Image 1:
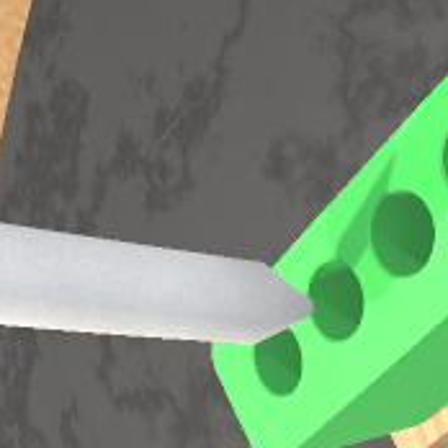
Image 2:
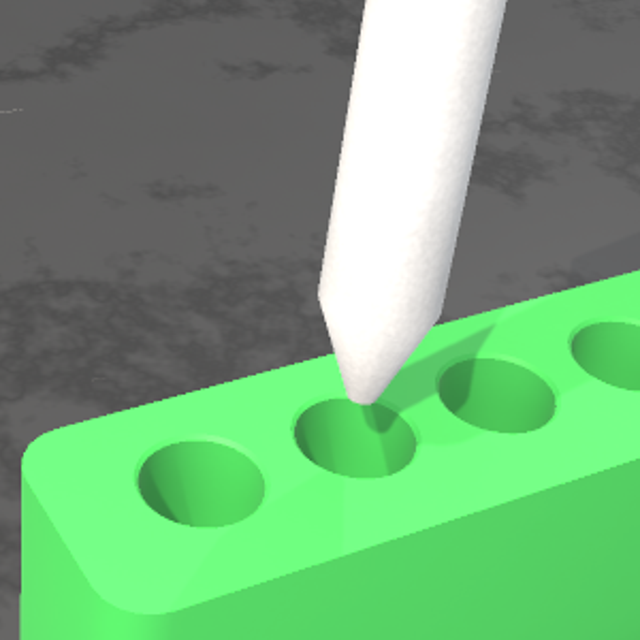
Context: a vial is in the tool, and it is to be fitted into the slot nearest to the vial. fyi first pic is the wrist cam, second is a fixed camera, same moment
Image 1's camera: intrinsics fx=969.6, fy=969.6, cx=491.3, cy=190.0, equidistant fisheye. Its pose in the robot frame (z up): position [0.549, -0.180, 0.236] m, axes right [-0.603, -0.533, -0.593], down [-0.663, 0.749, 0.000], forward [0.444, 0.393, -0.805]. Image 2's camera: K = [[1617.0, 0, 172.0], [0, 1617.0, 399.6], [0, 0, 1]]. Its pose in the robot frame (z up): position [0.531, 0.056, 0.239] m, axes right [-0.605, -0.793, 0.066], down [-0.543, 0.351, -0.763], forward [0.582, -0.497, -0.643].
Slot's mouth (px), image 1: (333, 300)
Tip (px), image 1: (306, 307)
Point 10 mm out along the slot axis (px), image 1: (296, 304)
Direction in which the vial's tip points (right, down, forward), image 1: [0.58, 0.16, 0.80]
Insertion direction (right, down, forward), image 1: [0.59, 0.00, 0.81]
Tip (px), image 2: (361, 396)
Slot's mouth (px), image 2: (356, 433)
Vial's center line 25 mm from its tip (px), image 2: (394, 222)
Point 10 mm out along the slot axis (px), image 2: (366, 376)
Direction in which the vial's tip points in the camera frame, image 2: [-0.10, 0.85, 0.52]
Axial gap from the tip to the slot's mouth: 7 mm
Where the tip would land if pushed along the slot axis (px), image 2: (354, 437)
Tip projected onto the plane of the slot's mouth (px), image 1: (332, 304)
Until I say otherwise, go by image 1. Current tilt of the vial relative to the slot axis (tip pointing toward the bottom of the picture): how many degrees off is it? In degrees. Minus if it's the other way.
9
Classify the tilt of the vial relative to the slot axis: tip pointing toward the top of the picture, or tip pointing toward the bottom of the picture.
Down
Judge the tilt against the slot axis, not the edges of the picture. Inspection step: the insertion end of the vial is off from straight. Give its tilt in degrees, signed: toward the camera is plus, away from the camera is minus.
-2°
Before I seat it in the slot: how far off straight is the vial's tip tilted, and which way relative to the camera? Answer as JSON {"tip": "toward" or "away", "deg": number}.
{"tip": "away", "deg": 2}
